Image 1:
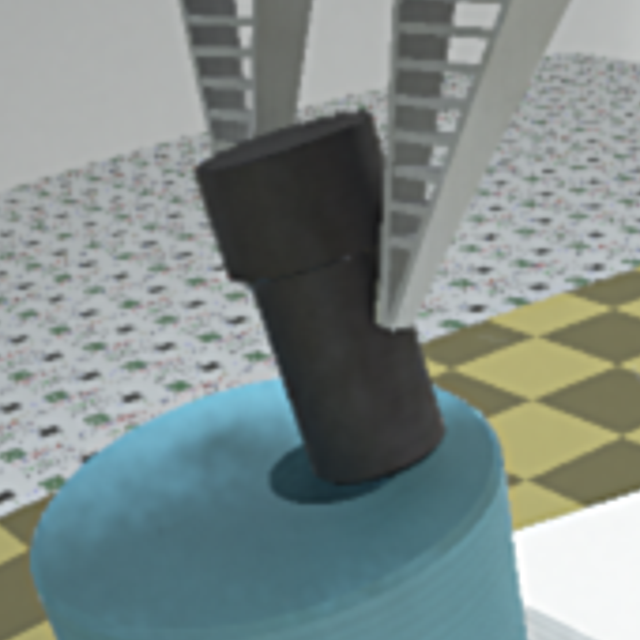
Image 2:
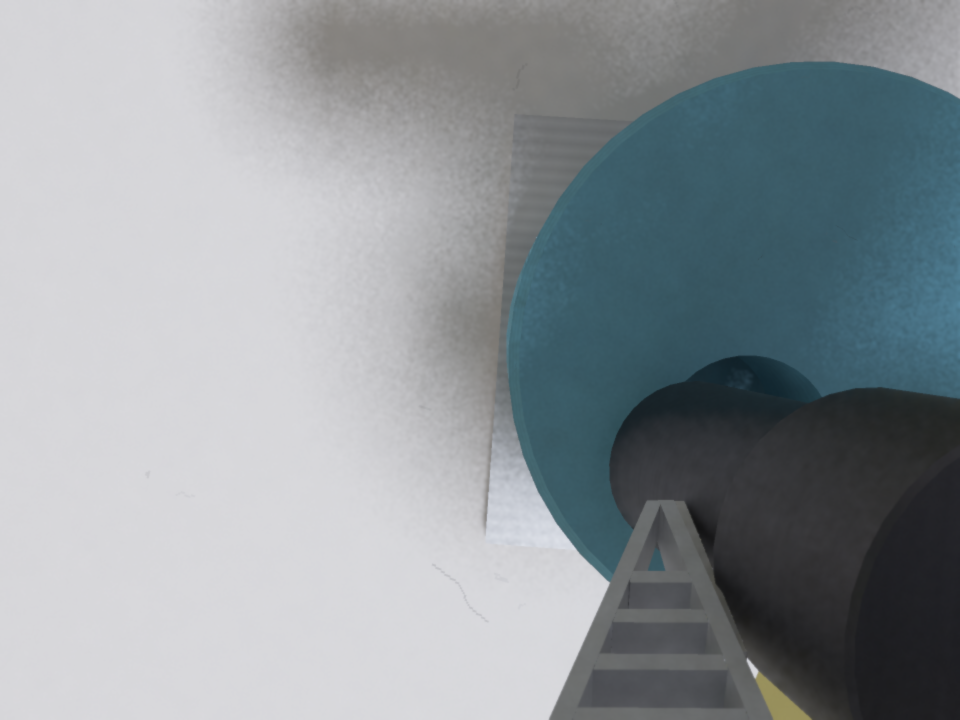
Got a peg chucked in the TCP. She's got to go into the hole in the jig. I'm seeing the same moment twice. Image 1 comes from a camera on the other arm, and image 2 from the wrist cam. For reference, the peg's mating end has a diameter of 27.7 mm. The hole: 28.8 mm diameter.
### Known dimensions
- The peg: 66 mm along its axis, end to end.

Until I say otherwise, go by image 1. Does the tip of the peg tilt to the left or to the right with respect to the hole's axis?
Right
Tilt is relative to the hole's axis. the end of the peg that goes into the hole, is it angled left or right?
right
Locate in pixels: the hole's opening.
(337, 466)
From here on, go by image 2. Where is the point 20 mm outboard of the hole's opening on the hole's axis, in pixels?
(791, 465)
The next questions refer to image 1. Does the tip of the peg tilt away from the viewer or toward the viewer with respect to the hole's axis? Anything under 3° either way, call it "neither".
Toward
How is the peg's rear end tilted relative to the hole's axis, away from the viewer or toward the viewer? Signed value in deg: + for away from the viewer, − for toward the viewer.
8
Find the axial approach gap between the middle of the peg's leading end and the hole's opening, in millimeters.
3.5
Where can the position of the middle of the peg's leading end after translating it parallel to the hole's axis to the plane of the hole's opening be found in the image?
(384, 472)
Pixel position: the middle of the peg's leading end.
(381, 457)
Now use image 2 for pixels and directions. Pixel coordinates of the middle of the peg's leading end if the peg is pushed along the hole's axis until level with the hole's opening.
(681, 459)
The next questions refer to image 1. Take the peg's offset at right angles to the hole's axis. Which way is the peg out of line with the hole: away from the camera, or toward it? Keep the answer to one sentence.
It is out of line toward the camera.
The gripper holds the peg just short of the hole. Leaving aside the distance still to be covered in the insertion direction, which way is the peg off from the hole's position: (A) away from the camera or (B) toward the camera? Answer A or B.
B
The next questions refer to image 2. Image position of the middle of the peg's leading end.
(686, 464)
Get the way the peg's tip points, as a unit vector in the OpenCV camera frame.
[-0.16, -0.06, 0.99]
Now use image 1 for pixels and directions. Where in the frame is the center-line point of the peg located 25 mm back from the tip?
(344, 342)
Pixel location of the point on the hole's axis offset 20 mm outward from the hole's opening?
(319, 379)
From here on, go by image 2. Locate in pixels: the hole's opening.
(746, 440)
